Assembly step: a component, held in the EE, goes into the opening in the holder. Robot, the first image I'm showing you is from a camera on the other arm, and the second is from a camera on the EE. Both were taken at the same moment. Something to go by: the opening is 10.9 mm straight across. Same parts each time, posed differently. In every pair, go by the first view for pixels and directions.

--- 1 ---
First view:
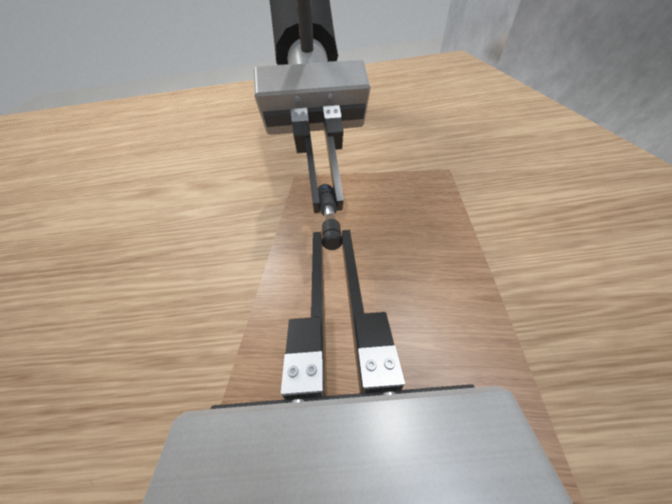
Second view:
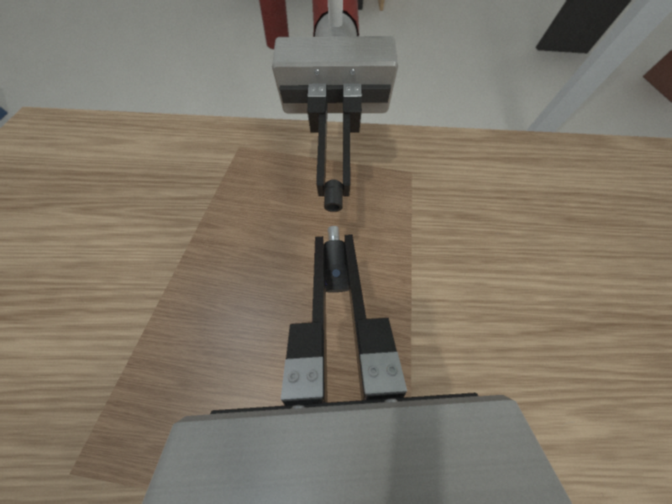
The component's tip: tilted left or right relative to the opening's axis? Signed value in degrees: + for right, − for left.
+4.2
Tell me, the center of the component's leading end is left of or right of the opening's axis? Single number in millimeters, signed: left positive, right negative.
0
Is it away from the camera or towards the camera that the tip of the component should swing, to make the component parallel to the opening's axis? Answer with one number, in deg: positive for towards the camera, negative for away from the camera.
-1.1
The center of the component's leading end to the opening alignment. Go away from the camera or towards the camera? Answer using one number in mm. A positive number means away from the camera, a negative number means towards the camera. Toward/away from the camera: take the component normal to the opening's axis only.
-3
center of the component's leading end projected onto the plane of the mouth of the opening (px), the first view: (331, 228)
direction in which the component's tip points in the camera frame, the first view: [0.13, 0.65, -0.75]

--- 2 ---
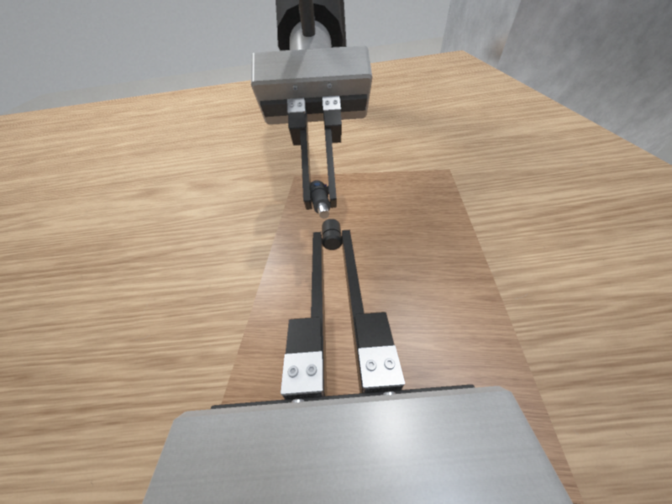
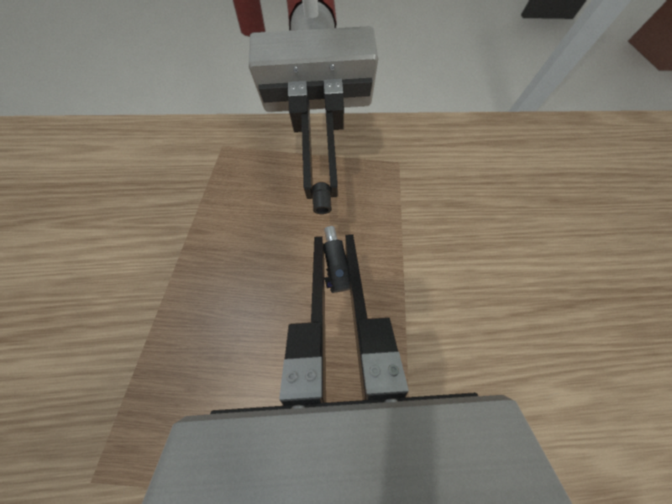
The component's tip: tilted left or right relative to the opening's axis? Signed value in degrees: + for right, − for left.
+8.1
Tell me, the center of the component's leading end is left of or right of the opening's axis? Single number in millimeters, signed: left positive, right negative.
+5
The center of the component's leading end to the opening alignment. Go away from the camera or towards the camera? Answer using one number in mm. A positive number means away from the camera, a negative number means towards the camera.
+1
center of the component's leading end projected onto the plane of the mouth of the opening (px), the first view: (324, 225)
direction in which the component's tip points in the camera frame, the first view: [0.20, 0.66, -0.72]
